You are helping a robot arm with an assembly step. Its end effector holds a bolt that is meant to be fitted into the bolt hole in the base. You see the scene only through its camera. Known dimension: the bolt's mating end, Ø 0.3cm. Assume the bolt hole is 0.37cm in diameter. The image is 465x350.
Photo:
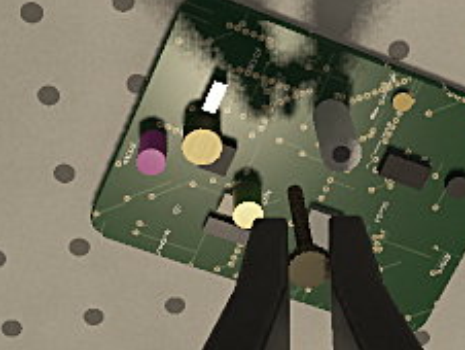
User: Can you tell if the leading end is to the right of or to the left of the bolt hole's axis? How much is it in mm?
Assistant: 10.0 mm left

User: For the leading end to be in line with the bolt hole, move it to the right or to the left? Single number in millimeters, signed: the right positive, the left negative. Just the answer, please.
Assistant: +10.0

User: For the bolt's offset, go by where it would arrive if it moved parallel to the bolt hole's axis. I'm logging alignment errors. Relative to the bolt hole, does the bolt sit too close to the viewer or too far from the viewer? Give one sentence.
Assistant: It sits too far from the viewer.

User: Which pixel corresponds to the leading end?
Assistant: [294, 191]

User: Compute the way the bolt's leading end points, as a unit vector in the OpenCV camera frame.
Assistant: [-0.10, -0.31, 0.95]

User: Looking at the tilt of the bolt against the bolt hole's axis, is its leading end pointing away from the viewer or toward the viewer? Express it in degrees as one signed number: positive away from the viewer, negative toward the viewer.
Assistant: -2

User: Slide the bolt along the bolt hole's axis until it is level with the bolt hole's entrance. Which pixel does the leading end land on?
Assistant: [293, 184]

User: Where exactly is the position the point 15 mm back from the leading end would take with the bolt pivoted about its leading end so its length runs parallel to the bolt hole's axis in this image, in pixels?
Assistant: [301, 238]

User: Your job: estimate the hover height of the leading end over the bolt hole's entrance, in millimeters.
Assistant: 2.5

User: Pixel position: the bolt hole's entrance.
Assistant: [341, 154]

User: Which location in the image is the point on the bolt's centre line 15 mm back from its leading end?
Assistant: [304, 239]
